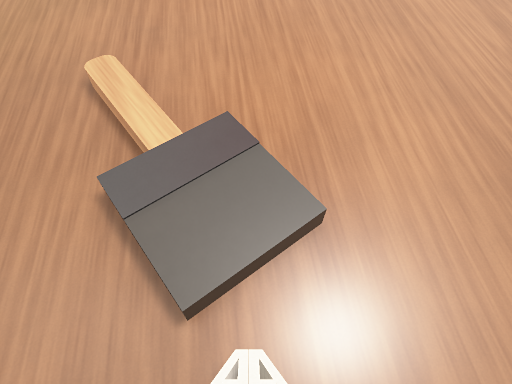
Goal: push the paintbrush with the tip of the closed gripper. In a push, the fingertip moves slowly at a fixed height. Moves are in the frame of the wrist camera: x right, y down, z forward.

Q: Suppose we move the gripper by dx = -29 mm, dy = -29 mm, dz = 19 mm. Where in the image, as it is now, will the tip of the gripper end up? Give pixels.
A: (175, 263)

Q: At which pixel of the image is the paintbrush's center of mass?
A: (182, 167)

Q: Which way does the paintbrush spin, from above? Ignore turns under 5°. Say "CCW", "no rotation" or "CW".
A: CW

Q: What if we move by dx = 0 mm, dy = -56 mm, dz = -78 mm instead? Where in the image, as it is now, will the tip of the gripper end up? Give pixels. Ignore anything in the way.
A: (234, 191)
